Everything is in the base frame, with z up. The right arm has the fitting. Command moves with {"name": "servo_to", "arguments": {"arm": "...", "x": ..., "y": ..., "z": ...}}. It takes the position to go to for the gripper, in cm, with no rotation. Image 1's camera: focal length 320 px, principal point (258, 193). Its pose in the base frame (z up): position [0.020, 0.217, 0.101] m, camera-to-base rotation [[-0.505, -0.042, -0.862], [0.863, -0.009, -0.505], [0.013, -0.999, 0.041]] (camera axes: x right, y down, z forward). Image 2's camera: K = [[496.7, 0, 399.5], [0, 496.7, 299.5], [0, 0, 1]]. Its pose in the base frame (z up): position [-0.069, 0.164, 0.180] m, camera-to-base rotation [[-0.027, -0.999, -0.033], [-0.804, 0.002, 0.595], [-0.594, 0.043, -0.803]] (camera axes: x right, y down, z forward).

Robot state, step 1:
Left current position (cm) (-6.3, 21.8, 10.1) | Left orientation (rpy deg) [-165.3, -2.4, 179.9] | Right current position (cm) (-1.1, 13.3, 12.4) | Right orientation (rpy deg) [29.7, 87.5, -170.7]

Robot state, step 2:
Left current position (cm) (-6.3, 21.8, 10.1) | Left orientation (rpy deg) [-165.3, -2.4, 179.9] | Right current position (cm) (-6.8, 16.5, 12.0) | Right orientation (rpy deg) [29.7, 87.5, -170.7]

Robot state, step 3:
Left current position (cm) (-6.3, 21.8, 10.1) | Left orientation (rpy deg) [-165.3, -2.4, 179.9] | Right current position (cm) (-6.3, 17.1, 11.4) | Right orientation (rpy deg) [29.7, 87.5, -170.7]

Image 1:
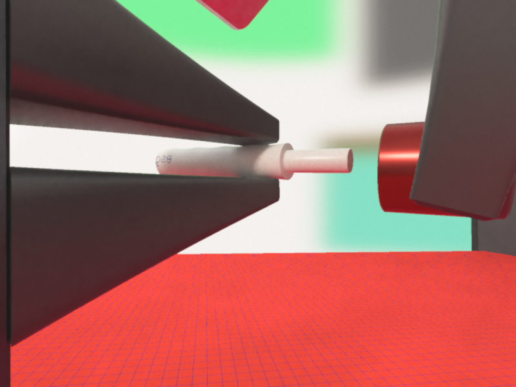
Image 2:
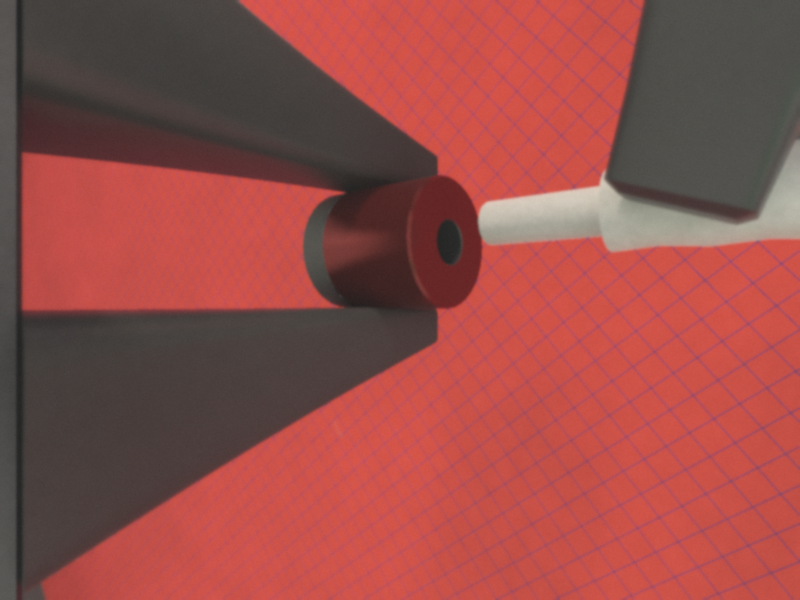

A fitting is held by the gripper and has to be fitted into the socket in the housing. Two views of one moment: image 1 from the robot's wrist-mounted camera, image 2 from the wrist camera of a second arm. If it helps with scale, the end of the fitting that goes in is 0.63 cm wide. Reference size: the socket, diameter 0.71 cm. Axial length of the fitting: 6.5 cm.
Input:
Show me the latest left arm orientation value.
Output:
[-165.3, -2.4, 179.9]
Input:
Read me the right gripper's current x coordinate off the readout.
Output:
-6.3
